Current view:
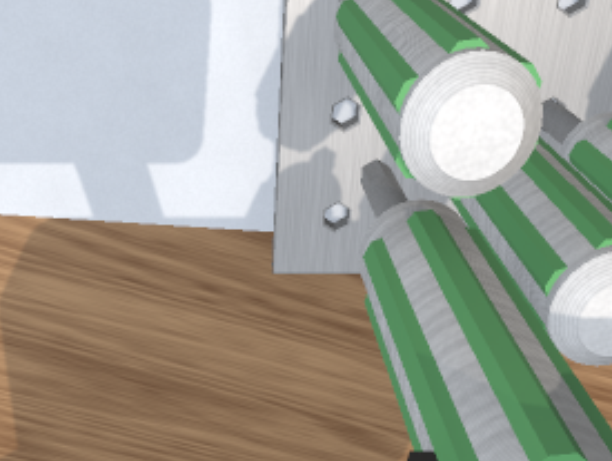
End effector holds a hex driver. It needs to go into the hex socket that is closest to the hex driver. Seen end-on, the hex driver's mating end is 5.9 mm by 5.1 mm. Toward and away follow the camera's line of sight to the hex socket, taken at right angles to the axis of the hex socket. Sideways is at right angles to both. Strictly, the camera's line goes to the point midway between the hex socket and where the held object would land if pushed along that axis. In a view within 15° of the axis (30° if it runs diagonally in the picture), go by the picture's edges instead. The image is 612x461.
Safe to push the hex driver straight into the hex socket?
Yes. It's lined up and straight, so push it straight in.
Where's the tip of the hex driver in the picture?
x=374, y=174
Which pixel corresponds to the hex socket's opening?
x=346, y=114
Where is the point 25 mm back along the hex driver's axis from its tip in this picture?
x=397, y=221
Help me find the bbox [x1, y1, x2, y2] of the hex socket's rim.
[332, 100, 359, 129]
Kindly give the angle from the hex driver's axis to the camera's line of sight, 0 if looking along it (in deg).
20
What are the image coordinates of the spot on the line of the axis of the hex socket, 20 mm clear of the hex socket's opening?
x=358, y=139
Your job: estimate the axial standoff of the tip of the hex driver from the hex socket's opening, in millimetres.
43.3
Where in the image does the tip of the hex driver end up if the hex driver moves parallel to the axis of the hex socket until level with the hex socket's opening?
x=346, y=115
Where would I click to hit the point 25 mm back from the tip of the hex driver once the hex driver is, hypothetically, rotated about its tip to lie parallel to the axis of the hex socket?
x=397, y=221
